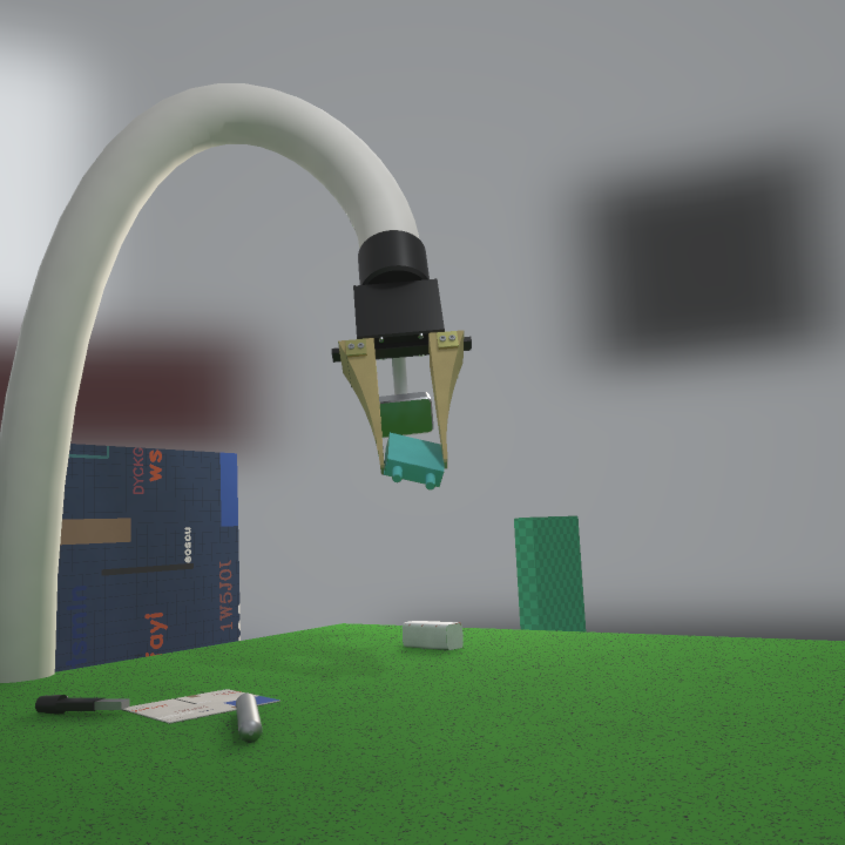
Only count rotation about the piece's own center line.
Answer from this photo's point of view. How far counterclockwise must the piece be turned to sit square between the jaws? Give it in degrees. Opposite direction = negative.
18.1
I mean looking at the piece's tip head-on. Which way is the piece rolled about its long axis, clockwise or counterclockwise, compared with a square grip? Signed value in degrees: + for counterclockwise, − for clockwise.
-18.1
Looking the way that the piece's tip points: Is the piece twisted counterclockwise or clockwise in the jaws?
Counterclockwise
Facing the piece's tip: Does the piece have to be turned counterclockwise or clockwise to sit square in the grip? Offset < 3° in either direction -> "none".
Counterclockwise
